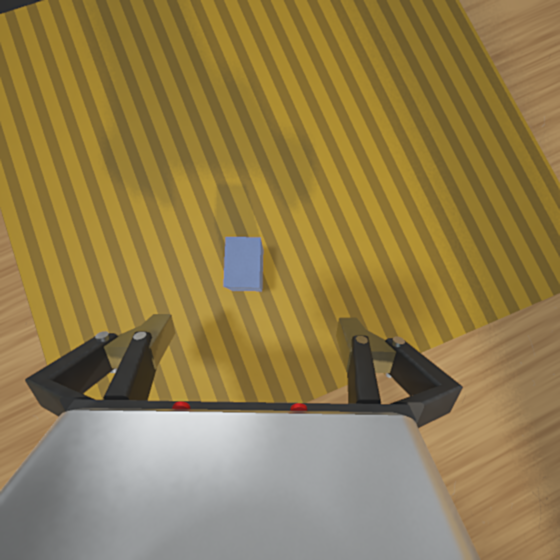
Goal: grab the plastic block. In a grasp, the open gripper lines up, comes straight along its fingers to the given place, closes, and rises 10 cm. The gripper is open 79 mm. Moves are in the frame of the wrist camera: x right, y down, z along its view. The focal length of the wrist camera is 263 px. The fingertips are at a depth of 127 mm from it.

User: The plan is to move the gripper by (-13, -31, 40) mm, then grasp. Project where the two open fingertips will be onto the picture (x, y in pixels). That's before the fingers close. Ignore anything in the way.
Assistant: (178, 264) and (302, 267)

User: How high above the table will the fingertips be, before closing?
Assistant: 23 mm

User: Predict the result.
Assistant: It's held firmly, and lifts cleanly.

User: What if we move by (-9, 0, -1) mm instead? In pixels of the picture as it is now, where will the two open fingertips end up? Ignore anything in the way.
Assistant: (153, 324) and (319, 327)

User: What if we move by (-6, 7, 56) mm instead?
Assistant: (197, 321) and (311, 323)

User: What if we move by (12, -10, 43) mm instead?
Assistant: (219, 298) and (342, 300)

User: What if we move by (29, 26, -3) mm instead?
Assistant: (233, 381) and (400, 383)

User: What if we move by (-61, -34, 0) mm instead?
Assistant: (47, 254) and (211, 258)

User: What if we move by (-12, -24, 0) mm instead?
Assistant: (149, 275) and (312, 278)
